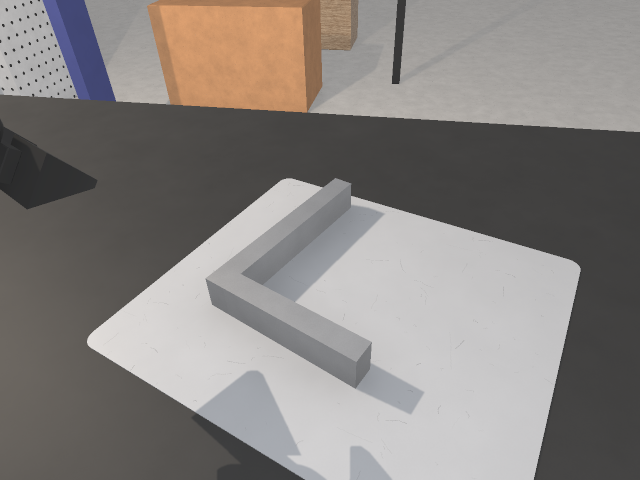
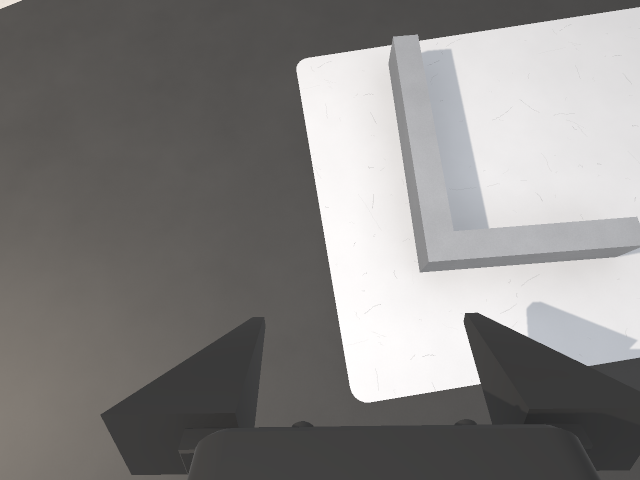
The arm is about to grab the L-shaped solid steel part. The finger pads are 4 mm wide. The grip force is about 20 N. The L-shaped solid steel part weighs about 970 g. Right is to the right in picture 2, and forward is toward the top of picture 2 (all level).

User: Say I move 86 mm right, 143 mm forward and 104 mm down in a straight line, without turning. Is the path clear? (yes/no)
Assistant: no
